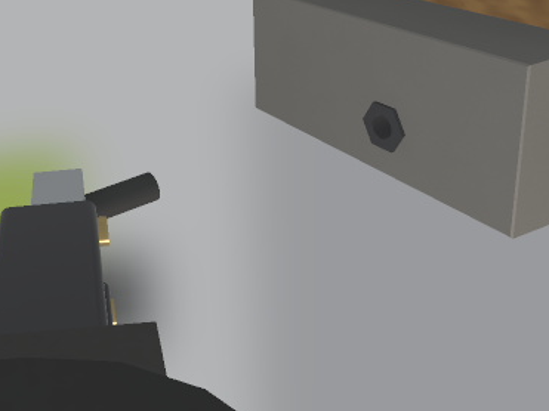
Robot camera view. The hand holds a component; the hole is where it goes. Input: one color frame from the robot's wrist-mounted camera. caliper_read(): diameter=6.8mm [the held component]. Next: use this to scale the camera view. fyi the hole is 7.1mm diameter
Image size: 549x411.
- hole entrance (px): (381, 127)
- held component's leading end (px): (152, 186)
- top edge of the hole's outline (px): (377, 115)
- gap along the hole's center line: 75 mm
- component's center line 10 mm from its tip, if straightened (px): (113, 197)
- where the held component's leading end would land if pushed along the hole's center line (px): (404, 111)
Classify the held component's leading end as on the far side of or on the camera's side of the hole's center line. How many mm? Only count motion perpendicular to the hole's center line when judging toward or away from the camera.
camera's side, 11 mm
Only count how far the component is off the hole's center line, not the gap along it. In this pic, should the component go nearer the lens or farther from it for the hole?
Farther
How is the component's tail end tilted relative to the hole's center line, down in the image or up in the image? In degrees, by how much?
down, 3°
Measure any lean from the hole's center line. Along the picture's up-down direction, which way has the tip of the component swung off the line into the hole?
Upward
